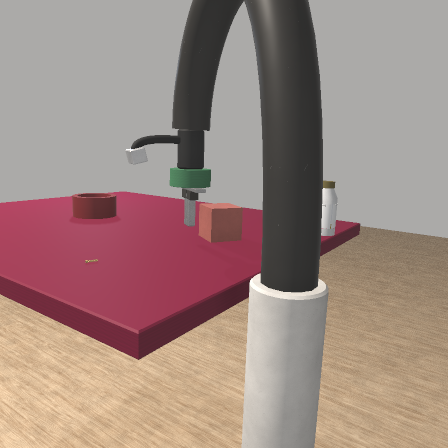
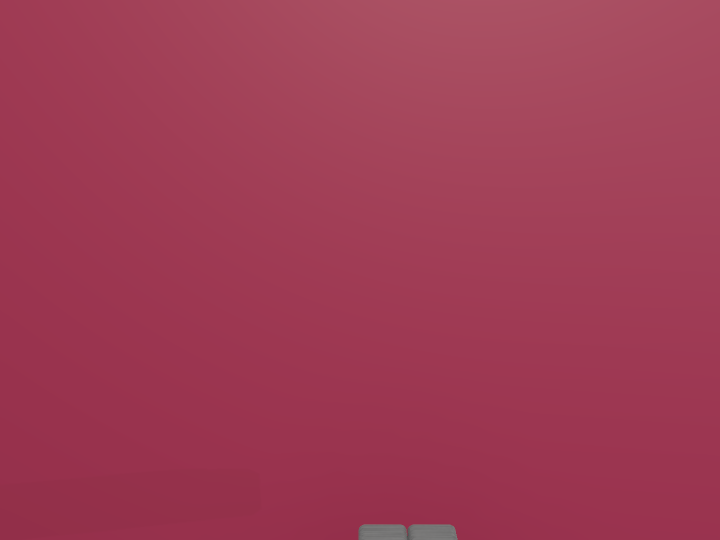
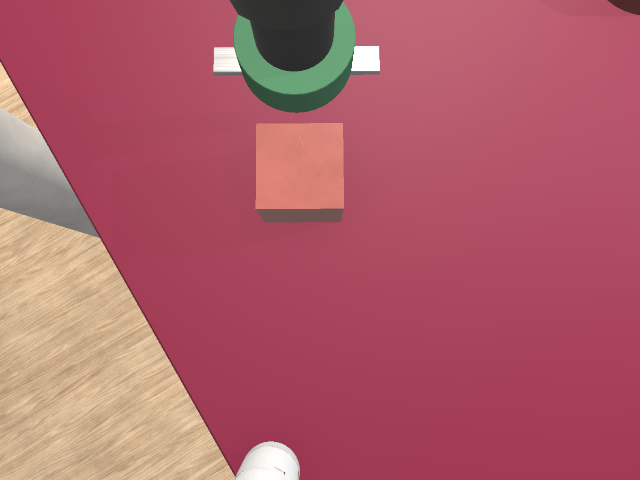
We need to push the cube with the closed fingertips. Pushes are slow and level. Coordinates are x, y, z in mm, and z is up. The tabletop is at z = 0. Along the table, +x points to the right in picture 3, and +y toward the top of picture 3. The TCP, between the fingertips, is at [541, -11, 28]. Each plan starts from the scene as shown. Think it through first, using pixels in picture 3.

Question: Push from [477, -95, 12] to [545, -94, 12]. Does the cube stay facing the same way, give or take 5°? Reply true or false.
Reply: Center of mass: [301, 176]
Path: [219, 208] to [304, 208]
Looking along the push, its line passes 21 mm right of the center of mass.
Pushing on the right turns it counterclockwise.
Answer: false

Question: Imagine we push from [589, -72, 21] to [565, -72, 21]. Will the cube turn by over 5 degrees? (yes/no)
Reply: Center of mass: [301, 176]
Path: [361, 178] to [330, 178]
The line of the push goes through the center of mass.
That leaves almost no lever to turn it.
Answer: no

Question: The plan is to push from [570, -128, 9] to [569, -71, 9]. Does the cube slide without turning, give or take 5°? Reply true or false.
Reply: Center of mass: [301, 176]
Path: [336, 251] to [335, 180]
Looking along the push, its line passes 27 mm right of the center of mass.
Pushing on the right turns it counterclockwise.
Answer: false
